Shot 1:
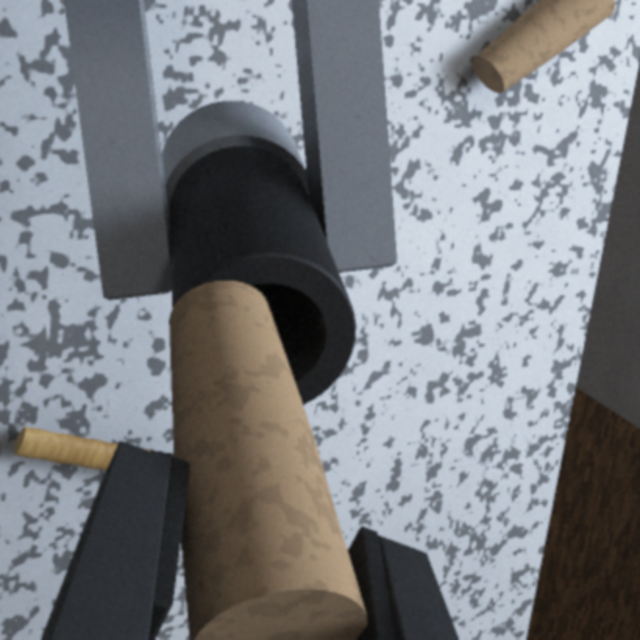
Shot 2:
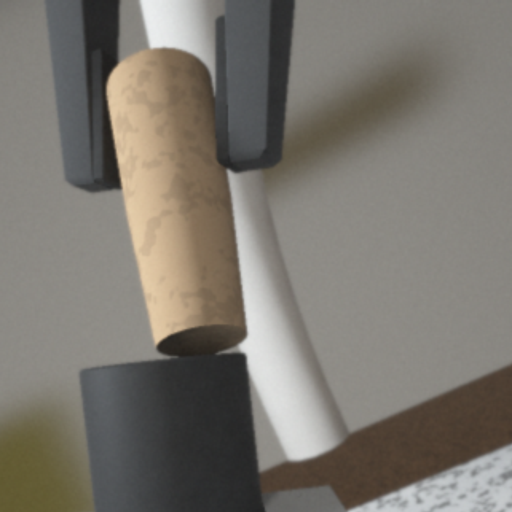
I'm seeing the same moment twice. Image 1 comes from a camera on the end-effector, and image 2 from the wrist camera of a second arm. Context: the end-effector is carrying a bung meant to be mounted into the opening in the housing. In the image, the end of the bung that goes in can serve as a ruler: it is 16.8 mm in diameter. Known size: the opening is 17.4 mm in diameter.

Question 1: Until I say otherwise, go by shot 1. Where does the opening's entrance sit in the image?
(265, 338)
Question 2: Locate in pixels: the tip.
(219, 318)
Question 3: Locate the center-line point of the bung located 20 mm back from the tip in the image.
(241, 435)
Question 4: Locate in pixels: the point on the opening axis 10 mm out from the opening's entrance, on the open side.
(274, 376)
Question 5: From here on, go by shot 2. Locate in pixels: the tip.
(202, 342)
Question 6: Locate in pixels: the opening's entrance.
(163, 361)
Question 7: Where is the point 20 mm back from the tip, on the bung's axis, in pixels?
(182, 223)
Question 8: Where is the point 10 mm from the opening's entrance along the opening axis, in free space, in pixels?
(156, 297)
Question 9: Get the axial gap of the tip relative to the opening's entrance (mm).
2.1
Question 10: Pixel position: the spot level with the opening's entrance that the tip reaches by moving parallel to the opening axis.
(203, 355)
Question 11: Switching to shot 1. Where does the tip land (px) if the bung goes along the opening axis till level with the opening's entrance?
(218, 311)
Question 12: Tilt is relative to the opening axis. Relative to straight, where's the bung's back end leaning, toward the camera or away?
It's leaning away from the camera.
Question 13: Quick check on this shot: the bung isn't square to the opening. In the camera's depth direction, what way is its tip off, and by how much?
Toward the camera, 16°
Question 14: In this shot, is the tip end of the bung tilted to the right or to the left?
It's tilted to the left.
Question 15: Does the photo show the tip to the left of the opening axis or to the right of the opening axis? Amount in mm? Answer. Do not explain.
5.9 mm left
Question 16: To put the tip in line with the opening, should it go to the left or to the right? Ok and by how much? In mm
5.9 mm right
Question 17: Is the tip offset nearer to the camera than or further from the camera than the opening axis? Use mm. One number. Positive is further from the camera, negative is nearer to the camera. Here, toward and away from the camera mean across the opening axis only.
-5.6
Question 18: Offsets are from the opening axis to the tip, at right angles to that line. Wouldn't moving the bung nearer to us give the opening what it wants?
No
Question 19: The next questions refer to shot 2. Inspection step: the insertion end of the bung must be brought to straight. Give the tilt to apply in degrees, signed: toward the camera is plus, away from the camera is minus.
-16°
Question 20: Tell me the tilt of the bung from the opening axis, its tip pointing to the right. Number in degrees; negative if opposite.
2
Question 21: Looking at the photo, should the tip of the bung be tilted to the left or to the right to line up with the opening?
To the left.
